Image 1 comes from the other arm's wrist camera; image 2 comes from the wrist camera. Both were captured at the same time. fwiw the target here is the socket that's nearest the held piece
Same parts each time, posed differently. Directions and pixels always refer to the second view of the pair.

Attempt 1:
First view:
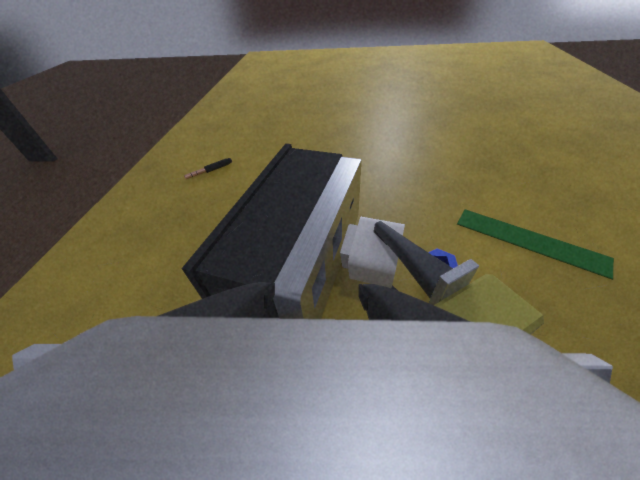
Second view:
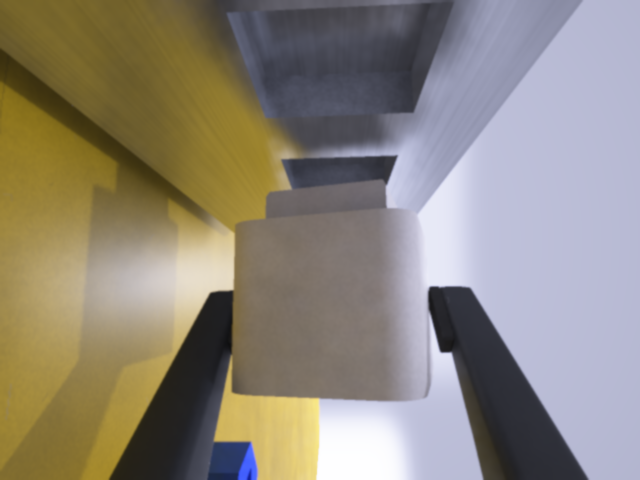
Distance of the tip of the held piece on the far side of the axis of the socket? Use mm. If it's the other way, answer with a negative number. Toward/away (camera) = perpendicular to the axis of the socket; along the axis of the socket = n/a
-5.8

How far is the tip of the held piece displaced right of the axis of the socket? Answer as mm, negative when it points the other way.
-0.2
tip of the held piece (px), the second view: (338, 200)
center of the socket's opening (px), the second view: (339, 176)
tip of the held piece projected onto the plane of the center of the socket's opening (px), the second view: (338, 168)

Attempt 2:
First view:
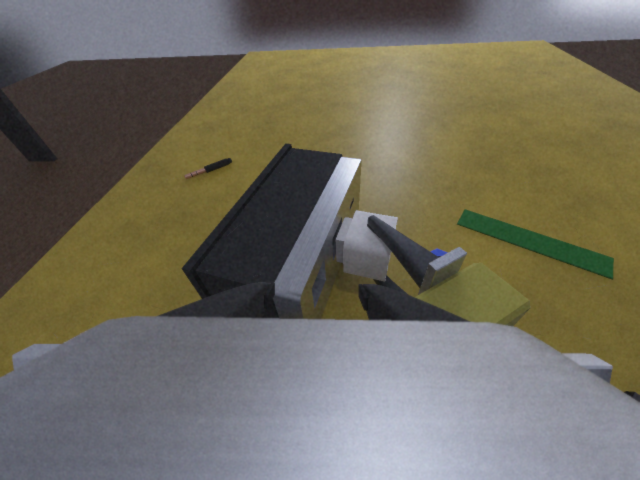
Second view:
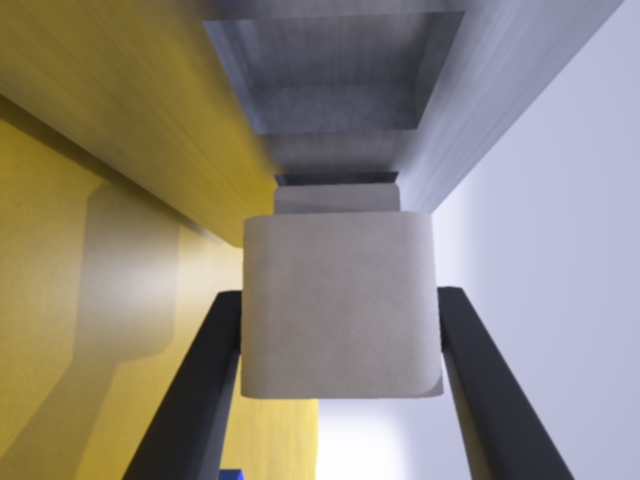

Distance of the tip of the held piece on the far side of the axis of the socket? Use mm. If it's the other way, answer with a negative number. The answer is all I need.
-0.1

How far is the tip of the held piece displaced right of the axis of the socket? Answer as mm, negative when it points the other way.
0.0
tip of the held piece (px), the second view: (336, 200)
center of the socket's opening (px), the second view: (336, 191)
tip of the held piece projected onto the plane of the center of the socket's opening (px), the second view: (336, 191)

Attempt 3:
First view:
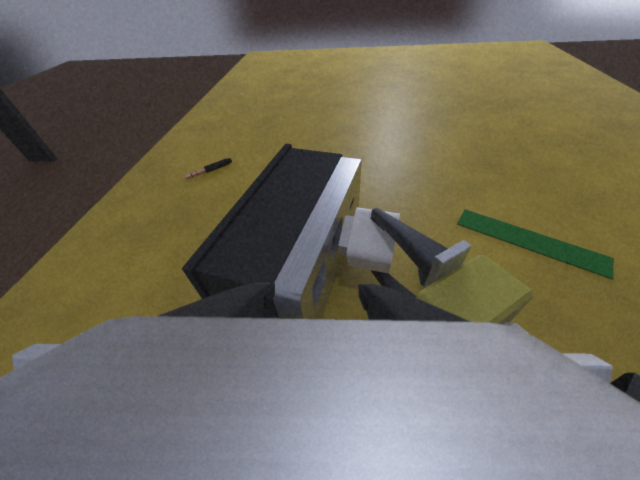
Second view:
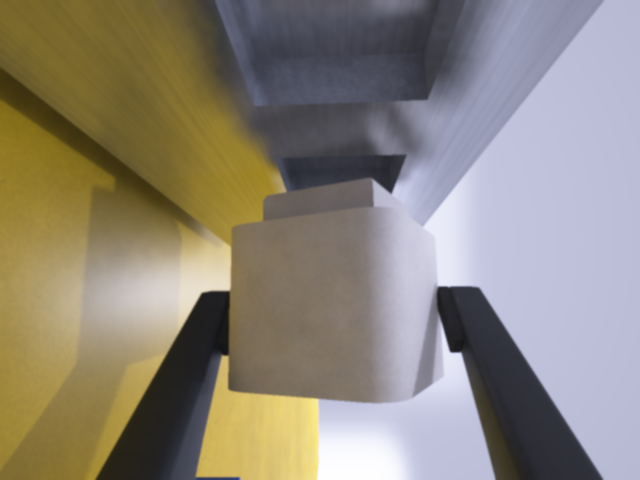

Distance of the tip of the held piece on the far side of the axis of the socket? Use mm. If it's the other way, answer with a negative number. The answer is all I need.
4.6

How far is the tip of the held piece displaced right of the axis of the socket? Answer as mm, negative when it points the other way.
-0.2
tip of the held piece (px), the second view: (339, 200)
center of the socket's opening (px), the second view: (340, 179)
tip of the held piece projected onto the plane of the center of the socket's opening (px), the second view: (339, 186)

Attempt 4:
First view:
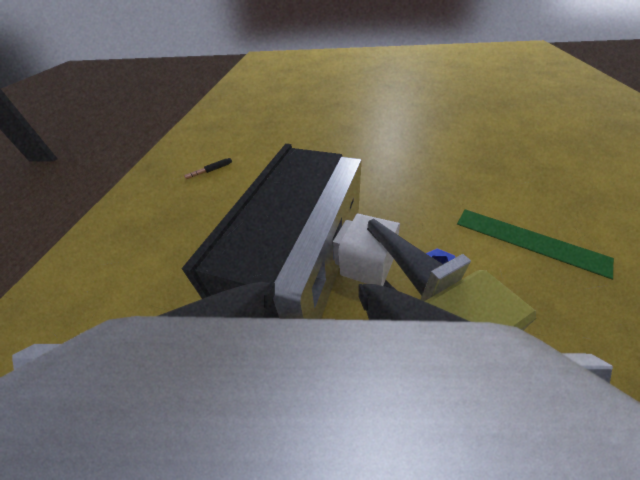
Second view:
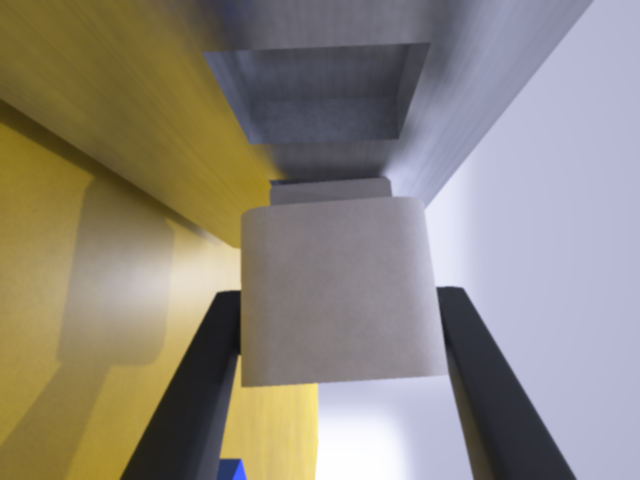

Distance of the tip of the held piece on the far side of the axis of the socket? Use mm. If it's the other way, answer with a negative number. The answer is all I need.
-3.5

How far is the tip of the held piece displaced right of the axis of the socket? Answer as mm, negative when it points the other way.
0.6
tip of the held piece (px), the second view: (330, 203)
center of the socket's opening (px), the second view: (328, 195)
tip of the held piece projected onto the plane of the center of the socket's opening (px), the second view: (330, 191)
